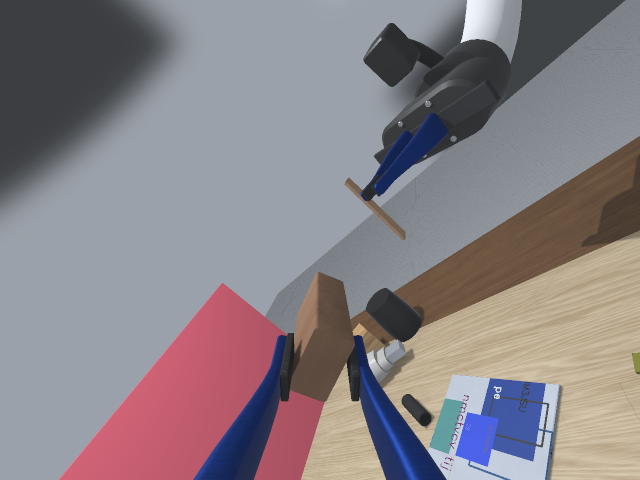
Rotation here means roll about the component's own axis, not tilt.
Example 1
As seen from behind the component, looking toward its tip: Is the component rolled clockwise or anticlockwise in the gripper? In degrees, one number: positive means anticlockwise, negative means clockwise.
-23
